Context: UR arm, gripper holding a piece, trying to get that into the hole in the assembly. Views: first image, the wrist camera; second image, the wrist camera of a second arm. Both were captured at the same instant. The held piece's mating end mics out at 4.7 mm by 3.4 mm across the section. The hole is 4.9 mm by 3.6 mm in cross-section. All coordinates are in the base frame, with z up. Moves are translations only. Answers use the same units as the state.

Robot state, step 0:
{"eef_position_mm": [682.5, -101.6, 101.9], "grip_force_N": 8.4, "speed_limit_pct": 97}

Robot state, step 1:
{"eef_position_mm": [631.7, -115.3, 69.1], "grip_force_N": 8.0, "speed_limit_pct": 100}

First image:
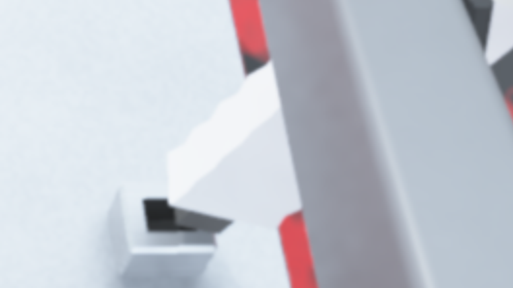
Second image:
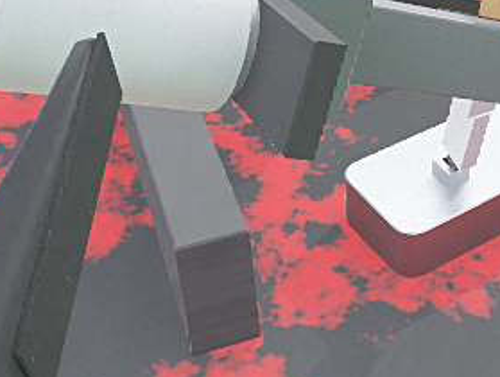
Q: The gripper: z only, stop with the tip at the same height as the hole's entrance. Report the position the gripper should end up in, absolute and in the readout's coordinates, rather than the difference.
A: [631.7, -115.3, 68.4]
